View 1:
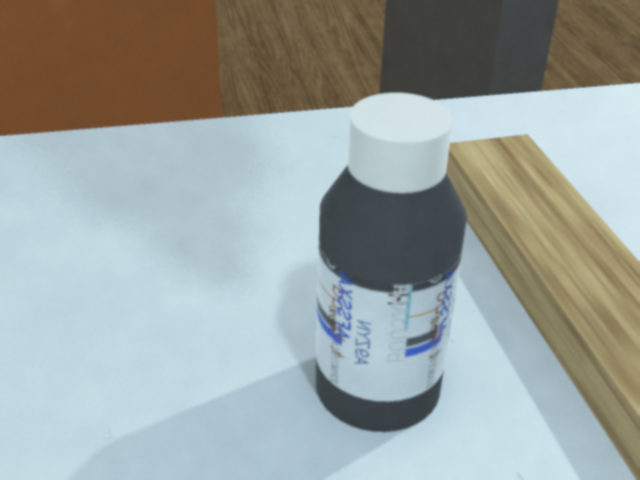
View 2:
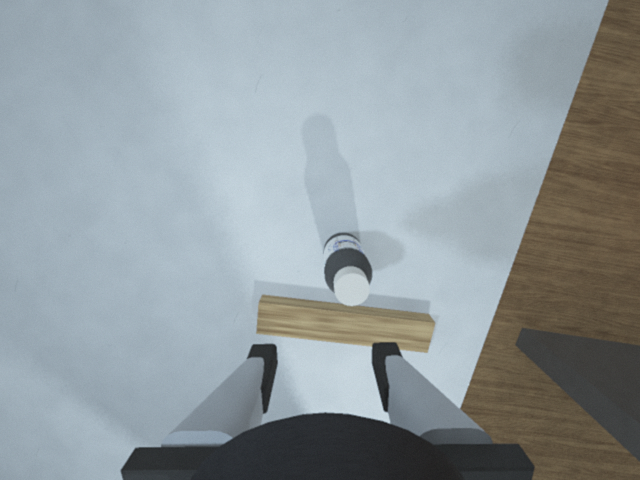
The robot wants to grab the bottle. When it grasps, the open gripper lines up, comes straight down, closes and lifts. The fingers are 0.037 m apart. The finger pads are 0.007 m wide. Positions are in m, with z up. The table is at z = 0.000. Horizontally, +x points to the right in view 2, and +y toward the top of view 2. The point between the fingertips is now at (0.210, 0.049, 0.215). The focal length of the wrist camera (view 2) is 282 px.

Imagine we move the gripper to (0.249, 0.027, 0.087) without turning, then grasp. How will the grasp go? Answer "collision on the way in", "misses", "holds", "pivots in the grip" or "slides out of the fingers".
collision on the way in

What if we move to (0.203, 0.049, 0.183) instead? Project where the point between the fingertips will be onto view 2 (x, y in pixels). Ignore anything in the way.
(309, 312)

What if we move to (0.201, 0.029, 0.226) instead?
(300, 418)

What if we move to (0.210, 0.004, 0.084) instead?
(322, 300)

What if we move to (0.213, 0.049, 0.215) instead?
(331, 353)

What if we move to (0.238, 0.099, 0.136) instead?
(369, 201)

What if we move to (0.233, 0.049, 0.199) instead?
(376, 330)

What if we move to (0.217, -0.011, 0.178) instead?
(335, 402)

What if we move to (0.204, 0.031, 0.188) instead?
(312, 349)
